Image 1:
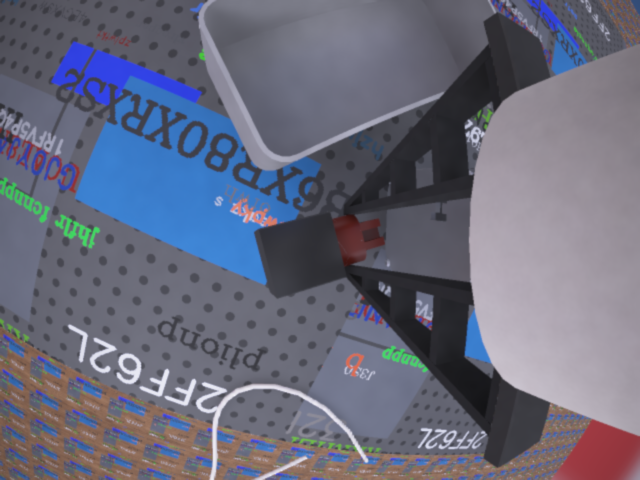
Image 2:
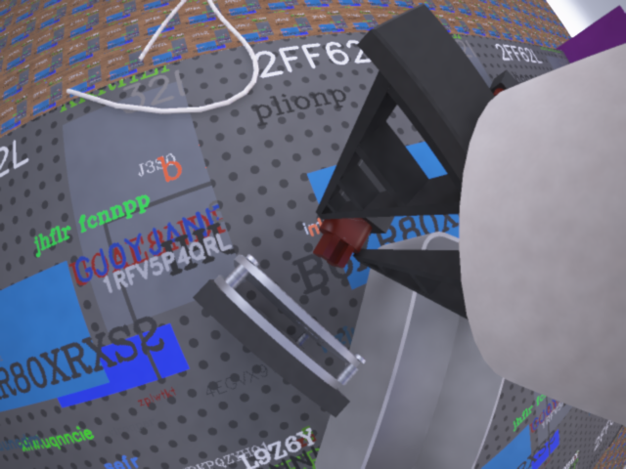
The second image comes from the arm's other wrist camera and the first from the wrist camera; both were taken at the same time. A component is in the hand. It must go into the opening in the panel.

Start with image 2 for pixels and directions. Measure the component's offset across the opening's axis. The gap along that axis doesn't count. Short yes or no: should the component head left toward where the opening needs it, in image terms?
No
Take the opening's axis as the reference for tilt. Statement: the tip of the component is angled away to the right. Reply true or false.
true
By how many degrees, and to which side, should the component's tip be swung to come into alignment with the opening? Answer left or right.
11 degrees, left
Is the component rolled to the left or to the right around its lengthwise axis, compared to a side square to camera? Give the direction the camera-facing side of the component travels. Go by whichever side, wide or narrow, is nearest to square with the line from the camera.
Right
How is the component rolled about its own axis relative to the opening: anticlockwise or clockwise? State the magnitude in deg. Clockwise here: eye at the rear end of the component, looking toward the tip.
Anticlockwise, 10°
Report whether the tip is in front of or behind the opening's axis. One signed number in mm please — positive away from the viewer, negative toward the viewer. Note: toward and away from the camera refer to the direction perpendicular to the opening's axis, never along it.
9.3
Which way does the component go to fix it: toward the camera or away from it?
Toward the camera, 9.3 mm.
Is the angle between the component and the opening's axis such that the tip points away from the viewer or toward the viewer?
Away
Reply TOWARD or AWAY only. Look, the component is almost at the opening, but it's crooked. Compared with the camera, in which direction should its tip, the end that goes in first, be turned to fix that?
TOWARD
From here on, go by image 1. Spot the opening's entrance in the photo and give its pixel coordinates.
(438, 207)
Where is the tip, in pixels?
(376, 232)
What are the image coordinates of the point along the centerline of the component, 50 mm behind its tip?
(281, 258)
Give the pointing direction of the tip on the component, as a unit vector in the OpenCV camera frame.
[0.92, -0.25, 0.29]
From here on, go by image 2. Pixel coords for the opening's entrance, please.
(314, 326)
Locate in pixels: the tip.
(327, 260)
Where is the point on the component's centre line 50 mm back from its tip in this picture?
(373, 179)
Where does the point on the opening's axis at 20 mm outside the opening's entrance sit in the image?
(343, 293)
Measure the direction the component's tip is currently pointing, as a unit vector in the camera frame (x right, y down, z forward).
[-0.50, 0.84, -0.19]
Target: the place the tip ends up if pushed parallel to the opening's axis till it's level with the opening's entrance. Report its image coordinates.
(287, 304)
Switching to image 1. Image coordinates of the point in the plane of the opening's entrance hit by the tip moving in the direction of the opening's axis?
(423, 231)
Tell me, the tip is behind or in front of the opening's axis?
Behind
